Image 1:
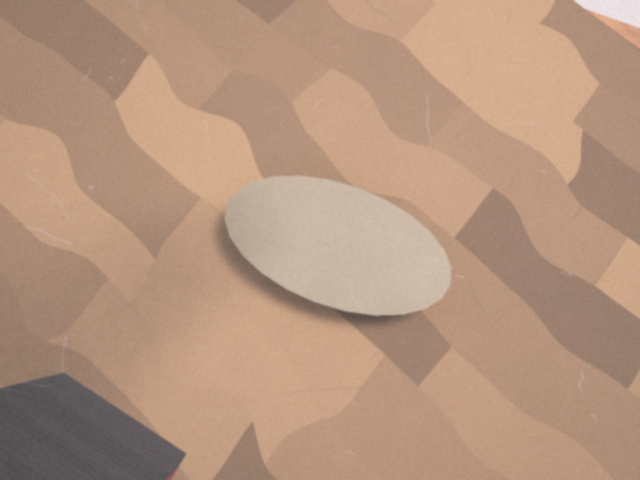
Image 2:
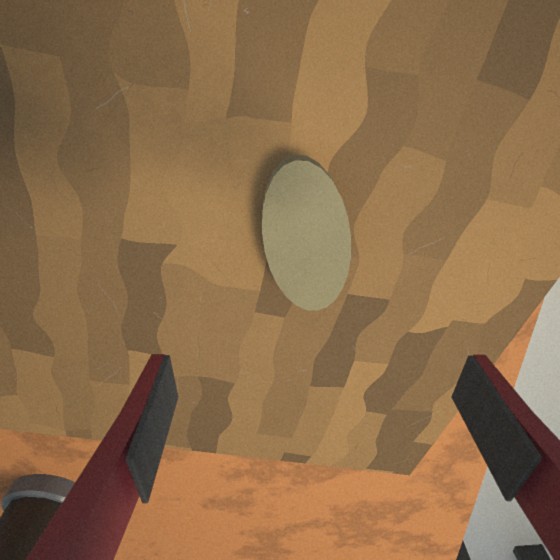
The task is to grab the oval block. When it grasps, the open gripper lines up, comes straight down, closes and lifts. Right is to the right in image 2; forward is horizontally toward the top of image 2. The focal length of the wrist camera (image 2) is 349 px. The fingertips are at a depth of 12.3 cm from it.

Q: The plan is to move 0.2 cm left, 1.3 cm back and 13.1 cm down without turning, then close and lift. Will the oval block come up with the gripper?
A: Yes

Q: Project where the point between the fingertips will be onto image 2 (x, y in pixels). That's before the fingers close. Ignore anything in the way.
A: (294, 244)

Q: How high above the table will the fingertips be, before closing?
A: 0.3 cm
